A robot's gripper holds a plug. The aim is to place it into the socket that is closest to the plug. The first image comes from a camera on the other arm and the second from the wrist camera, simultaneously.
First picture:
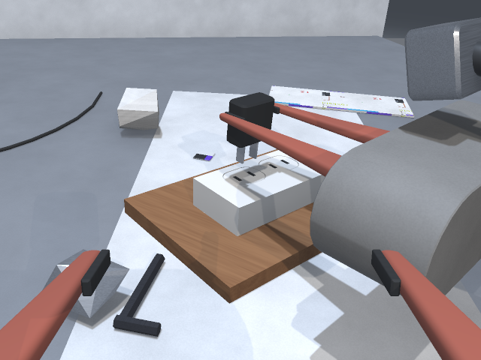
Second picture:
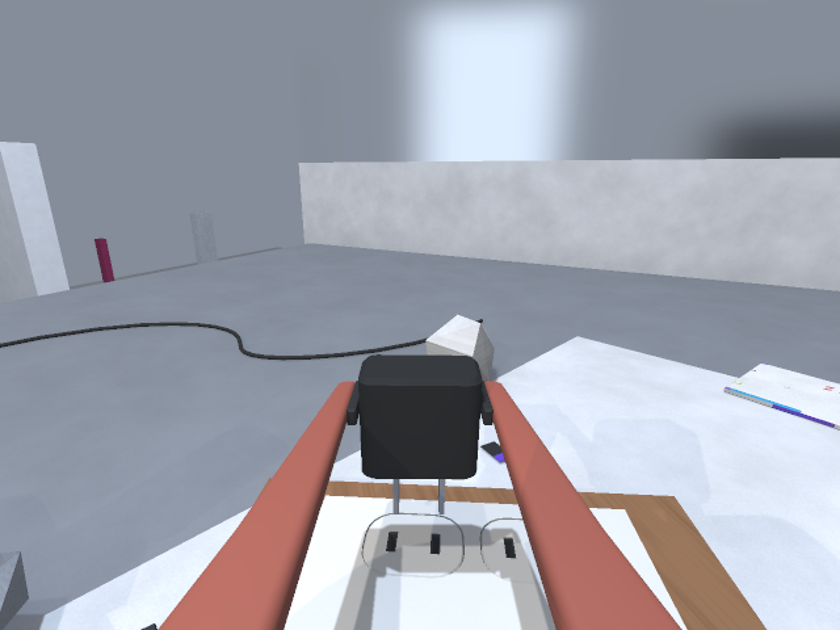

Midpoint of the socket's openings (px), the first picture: (244, 176)
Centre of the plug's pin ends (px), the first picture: (246, 159)
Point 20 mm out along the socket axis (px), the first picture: (246, 150)
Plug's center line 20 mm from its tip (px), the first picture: (249, 133)
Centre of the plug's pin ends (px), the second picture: (418, 506)
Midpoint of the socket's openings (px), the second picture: (413, 542)
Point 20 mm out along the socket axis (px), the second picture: (413, 484)
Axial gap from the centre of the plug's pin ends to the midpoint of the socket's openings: 12.1 mm
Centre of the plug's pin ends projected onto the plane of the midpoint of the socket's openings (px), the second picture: (418, 541)
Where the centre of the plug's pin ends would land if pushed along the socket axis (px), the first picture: (245, 175)

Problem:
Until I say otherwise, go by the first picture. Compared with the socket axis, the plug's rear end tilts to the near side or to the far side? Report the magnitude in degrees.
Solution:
Near side, 1.4°

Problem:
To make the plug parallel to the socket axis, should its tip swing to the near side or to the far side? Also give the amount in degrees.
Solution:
Near side, 1.4°

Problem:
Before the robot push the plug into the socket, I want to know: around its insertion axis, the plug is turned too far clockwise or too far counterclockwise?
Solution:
Too far counterclockwise

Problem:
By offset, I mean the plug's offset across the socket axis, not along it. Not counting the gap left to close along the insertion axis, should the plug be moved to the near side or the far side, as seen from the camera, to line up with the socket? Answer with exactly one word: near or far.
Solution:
near

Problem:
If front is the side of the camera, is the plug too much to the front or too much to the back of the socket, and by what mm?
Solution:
Too much to the back, 1.4 mm.
